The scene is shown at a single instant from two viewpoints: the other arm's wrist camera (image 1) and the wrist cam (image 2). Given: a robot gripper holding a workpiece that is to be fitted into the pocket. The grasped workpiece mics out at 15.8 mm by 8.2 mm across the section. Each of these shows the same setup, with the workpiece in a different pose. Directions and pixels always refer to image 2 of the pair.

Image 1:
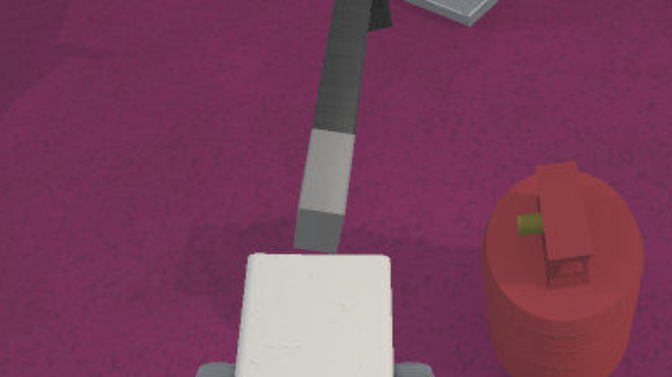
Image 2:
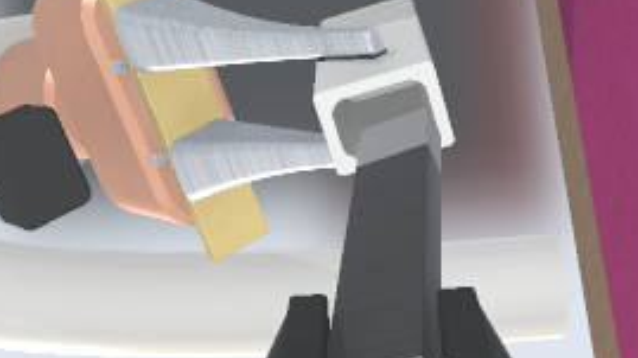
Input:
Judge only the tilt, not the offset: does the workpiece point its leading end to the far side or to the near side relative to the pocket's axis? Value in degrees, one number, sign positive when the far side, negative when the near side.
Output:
-7

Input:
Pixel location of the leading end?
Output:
[401, 134]

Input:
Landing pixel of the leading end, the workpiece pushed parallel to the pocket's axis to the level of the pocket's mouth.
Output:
[397, 111]

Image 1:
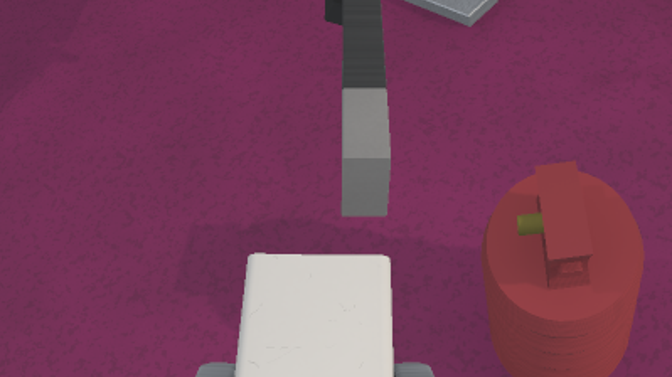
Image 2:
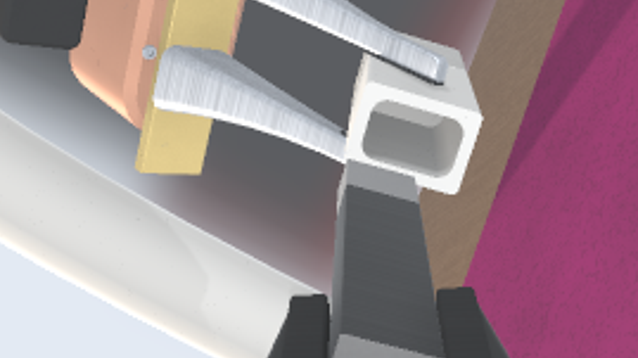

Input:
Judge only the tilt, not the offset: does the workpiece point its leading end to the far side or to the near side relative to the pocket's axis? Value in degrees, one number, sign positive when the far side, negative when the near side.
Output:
0

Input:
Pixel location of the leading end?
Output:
[376, 184]

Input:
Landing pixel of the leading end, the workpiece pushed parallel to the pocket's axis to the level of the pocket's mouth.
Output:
[377, 159]

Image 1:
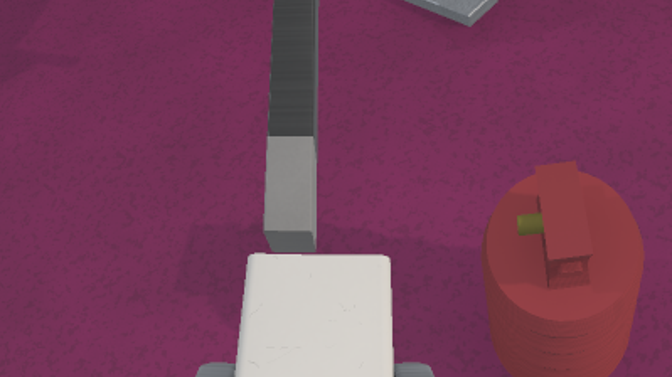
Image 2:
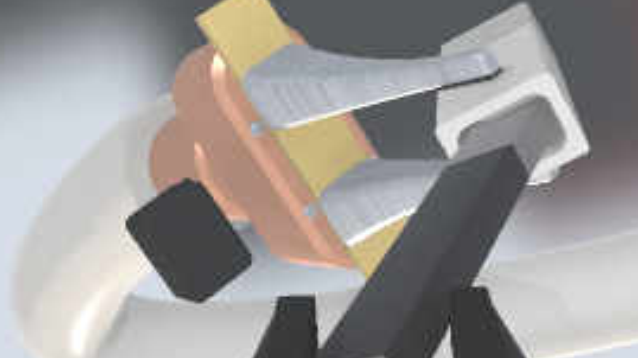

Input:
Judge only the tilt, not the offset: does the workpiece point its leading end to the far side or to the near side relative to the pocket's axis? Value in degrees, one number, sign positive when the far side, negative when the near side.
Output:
-6

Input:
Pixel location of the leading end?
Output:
[510, 133]

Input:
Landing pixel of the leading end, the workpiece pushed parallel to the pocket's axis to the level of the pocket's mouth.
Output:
[507, 114]
